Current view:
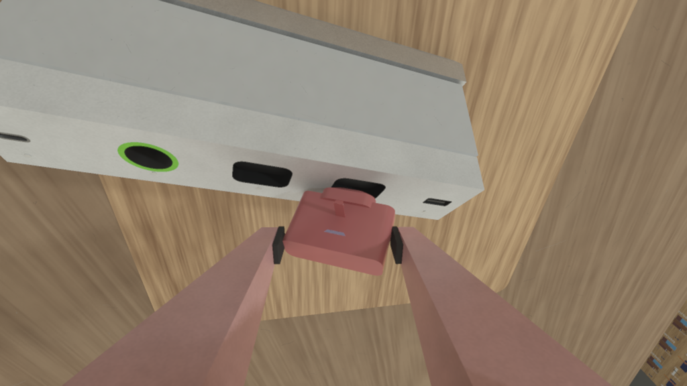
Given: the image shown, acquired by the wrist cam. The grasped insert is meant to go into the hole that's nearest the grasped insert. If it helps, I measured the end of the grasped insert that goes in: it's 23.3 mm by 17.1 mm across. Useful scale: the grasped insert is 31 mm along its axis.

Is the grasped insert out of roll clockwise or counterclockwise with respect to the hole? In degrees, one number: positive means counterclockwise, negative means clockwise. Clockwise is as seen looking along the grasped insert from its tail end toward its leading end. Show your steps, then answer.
Across its leading end, its midline runs from (339, 193) to (365, 197)
Matched to the hole, that would run from (339, 189) to (364, 201)
So it's rolled about 25° counterclockwise
Answer: 25

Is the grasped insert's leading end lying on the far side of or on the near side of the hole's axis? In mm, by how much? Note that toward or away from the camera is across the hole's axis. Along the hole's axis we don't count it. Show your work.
Leading end at (352, 195), hole at (356, 189)
Gap along the axis ≈ 3.3 mm
Pushed straight in, it lands at (352, 188)
Its miss has a component of 1.1 px to the near side
Scale that way ≈ 1.04 px/mm
Offset = 1.1 / 1.04 = 1.1 mm
Answer: near side, 1.1 mm

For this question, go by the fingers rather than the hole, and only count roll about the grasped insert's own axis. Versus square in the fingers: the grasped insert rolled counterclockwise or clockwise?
counterclockwise

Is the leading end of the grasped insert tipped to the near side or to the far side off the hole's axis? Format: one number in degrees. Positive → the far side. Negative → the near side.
9

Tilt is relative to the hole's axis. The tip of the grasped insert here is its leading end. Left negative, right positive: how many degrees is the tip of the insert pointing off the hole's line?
16°

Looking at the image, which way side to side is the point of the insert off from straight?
Right
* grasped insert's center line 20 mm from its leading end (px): (339, 234)
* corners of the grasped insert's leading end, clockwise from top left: (338, 187), (365, 191), (365, 203), (340, 199)
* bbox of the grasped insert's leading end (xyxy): [338, 187, 365, 203]
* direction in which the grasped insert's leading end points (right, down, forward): [0.28, -0.78, 0.56]
